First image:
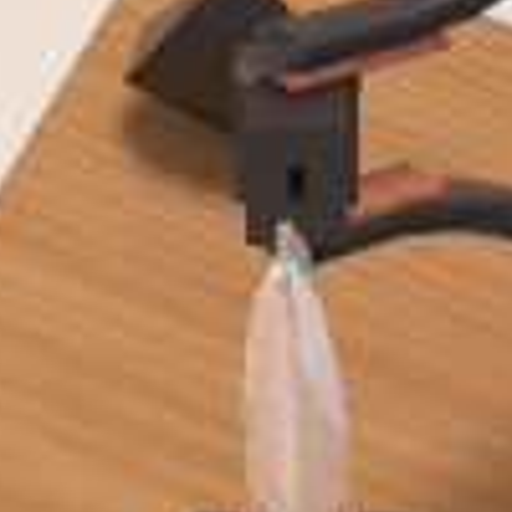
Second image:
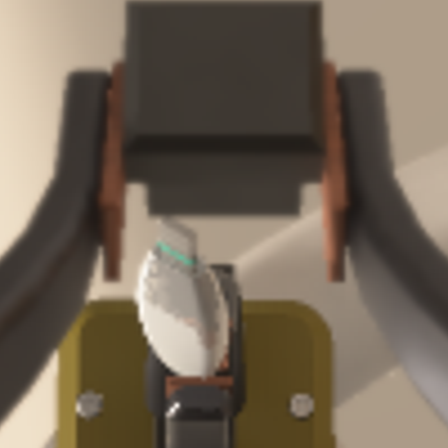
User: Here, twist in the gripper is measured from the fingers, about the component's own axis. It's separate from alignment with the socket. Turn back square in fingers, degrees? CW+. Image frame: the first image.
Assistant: +32°
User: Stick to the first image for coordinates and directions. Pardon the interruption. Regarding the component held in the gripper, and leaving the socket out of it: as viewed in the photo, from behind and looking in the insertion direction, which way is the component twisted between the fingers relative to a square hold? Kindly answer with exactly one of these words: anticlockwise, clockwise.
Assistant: anticlockwise
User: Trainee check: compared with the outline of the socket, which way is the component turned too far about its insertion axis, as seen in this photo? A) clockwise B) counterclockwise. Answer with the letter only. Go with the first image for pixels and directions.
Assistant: B
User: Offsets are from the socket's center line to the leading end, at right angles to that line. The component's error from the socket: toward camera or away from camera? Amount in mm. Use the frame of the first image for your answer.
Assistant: Toward camera, 5.2 mm.
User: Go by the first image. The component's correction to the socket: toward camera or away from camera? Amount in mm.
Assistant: Away from camera, 5.2 mm.
